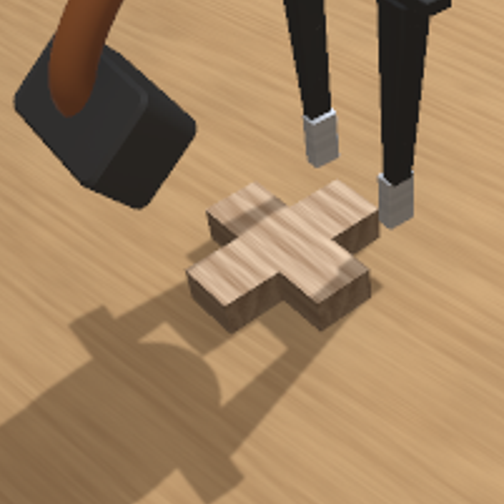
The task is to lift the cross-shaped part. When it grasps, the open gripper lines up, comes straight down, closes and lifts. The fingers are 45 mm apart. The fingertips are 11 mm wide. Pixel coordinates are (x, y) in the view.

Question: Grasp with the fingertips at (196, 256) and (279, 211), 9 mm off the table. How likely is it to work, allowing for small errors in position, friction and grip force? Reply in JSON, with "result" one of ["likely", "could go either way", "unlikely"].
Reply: {"result": "could go either way"}
